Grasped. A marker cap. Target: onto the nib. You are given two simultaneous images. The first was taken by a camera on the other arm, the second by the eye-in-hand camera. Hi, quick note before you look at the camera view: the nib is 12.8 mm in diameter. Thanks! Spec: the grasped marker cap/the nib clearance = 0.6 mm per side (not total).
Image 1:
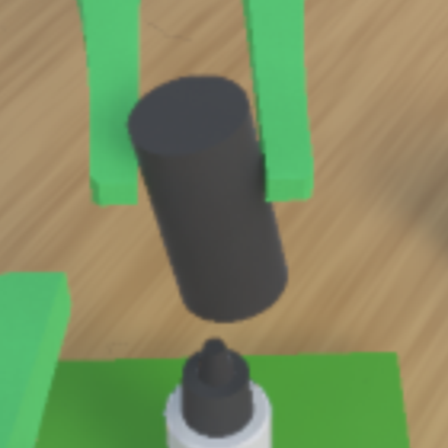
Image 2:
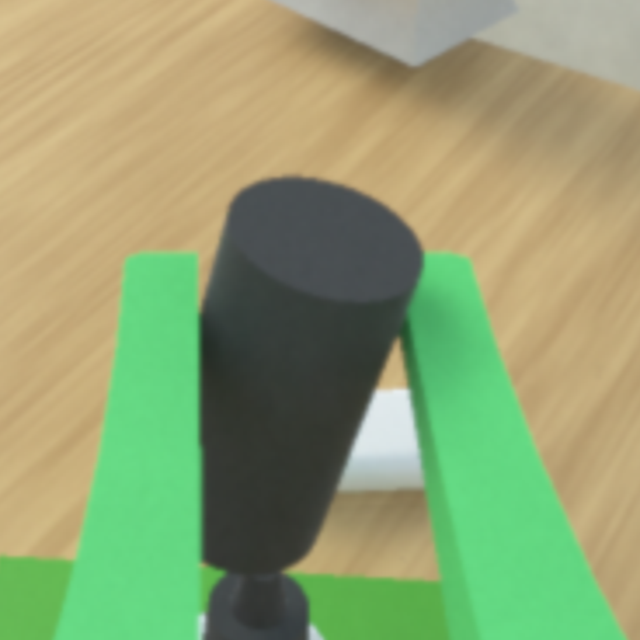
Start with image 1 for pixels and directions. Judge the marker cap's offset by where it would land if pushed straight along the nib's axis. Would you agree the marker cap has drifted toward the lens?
No
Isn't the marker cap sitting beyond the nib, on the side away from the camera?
Yes
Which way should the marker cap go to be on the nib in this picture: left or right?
left
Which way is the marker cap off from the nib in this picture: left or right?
right
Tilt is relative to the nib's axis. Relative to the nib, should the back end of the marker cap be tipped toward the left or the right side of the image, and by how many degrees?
Toward the right side, 10 degrees
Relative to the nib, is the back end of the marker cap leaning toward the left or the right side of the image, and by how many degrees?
Toward the left side, 10 degrees
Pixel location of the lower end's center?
[234, 282]
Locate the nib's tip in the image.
[214, 346]
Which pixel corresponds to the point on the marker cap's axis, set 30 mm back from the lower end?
[195, 141]
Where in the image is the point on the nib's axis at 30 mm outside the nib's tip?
[208, 212]
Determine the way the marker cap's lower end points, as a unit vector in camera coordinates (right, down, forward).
[0.11, 0.69, 0.72]
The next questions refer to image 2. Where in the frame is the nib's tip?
[262, 567]
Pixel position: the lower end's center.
[235, 507]
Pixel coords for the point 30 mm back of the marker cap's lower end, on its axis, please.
[310, 282]
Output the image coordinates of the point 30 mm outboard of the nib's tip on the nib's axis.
[283, 361]
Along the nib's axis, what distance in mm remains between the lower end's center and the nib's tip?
12.2 mm
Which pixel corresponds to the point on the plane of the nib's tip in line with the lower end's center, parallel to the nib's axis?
[229, 584]
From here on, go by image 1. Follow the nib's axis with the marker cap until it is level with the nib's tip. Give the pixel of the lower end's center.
[235, 333]
